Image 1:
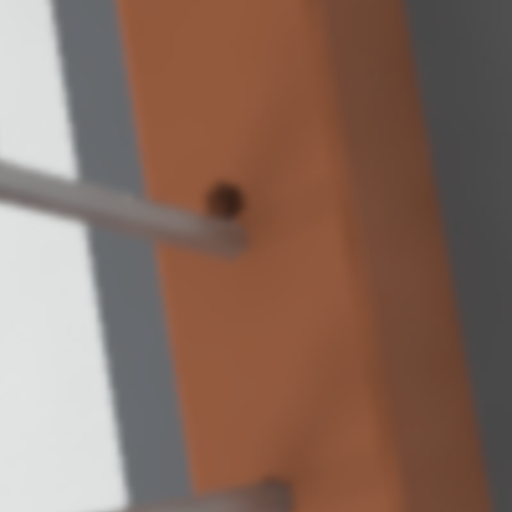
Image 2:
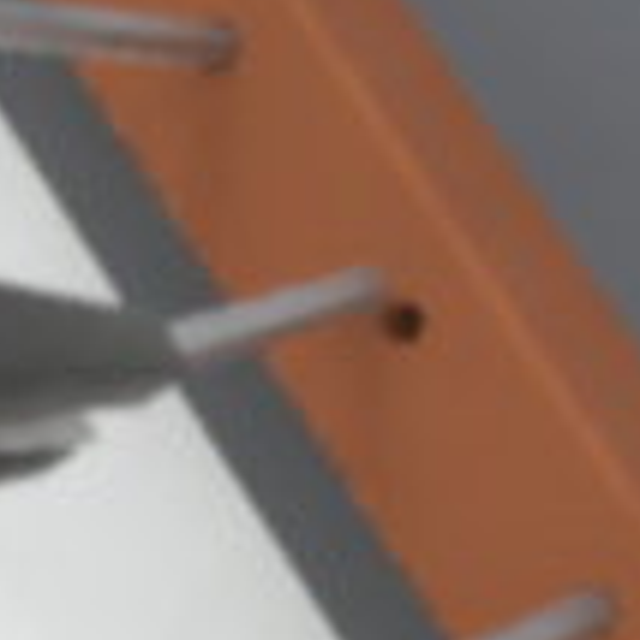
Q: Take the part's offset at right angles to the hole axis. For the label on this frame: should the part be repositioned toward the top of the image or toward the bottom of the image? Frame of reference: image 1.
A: Top
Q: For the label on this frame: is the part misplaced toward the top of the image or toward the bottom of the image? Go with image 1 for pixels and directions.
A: Bottom
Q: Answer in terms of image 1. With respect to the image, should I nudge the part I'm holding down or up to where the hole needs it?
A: up
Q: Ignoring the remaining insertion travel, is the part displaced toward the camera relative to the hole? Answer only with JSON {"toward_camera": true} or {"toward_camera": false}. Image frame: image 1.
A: {"toward_camera": true}
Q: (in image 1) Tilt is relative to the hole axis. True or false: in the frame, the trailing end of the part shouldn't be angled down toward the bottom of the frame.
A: False
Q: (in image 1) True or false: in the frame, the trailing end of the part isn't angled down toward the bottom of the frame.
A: True
